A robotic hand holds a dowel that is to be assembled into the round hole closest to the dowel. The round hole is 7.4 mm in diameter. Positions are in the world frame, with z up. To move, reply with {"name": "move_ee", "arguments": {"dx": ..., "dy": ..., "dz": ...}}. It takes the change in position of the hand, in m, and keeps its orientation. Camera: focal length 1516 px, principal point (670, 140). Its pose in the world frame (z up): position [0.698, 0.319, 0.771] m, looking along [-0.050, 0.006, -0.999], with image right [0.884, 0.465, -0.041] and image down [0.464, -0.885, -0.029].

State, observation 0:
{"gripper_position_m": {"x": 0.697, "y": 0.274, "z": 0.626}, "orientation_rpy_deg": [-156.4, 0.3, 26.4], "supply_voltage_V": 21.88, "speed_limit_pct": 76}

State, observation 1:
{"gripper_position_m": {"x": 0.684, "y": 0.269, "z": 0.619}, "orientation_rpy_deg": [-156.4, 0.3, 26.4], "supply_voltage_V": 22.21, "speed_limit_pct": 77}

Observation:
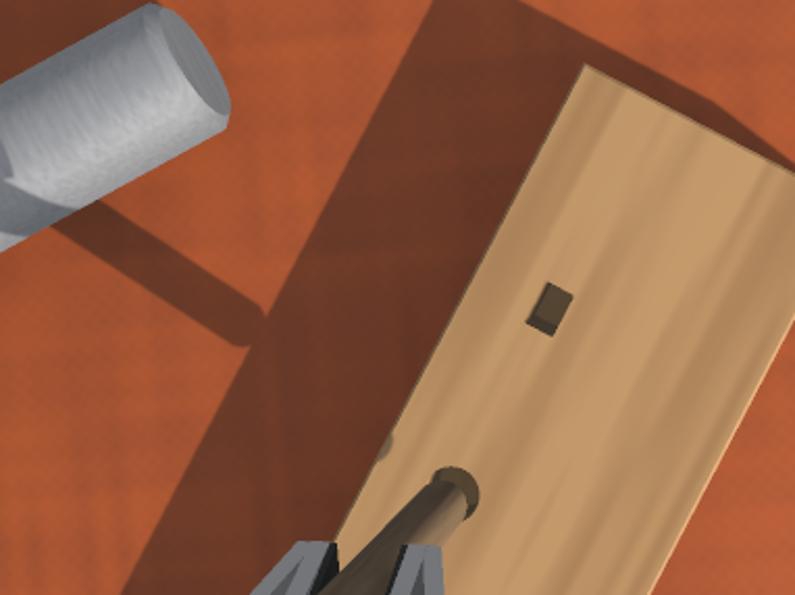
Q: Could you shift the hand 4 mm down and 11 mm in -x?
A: {"name": "move_ee", "arguments": {"dx": -0.011, "dy": 0.000, "dz": -0.004}}

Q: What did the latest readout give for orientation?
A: [-156.4, 0.3, 26.4]

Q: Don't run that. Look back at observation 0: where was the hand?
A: {"x": 0.697, "y": 0.274, "z": 0.626}

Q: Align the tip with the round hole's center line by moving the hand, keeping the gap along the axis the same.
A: {"name": "move_ee", "arguments": {"dx": 0.000, "dy": 0.000, "dz": 0.000}}
